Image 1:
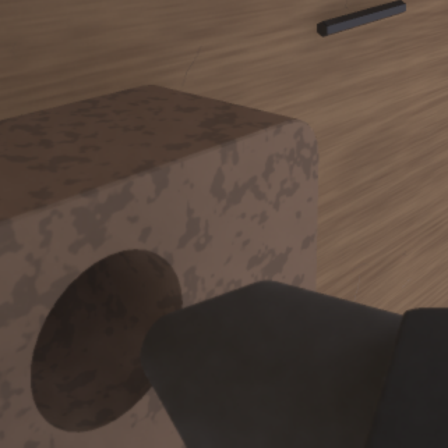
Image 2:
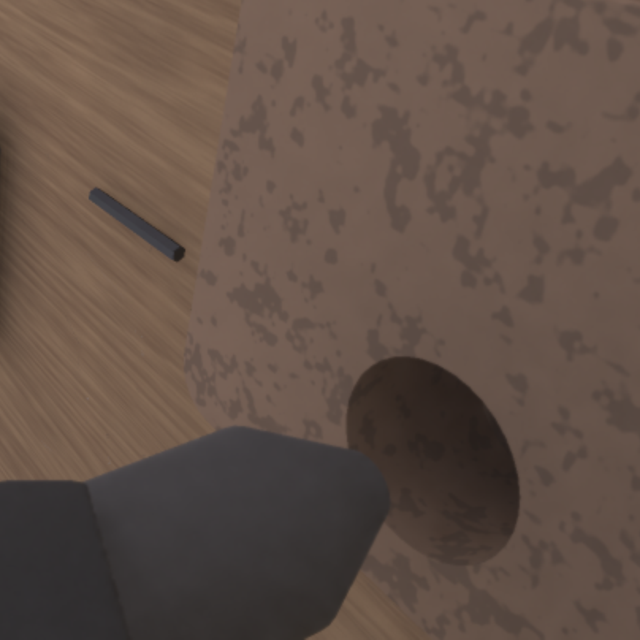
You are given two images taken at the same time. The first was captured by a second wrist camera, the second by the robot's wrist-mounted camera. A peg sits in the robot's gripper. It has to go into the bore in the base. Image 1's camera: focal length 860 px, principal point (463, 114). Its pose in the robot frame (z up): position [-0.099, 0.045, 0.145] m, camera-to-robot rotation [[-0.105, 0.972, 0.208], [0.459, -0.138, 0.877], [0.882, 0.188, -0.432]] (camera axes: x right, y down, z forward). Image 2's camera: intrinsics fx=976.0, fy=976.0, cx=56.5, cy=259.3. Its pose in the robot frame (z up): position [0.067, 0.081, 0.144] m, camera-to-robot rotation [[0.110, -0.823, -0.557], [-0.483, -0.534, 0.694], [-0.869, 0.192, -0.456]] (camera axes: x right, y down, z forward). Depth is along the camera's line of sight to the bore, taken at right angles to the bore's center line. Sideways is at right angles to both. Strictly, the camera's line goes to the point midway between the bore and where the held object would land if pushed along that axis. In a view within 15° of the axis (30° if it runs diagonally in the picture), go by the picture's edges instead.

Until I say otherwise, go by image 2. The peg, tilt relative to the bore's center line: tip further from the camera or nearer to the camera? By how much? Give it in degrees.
nearer, 3 degrees

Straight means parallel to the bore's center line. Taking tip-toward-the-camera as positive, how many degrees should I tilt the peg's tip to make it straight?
-3 degrees

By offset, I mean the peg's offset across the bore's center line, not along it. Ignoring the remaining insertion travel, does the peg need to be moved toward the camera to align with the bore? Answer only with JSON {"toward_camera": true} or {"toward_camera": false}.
{"toward_camera": true}

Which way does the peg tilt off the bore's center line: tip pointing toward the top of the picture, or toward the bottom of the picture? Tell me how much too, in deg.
up, 1 degree
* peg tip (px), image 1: (165, 345)
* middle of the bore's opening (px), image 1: (113, 339)
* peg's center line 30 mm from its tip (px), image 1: (320, 396)
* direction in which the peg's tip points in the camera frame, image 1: [-0.89, -0.13, 0.43]
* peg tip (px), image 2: (362, 485)
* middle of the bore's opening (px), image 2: (424, 460)
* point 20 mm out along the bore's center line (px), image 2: (319, 503)
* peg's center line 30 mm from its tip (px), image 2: (184, 564)
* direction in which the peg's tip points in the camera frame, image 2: [0.88, -0.23, 0.42]
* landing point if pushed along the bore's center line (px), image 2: (414, 464)
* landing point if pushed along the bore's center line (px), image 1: (119, 325)
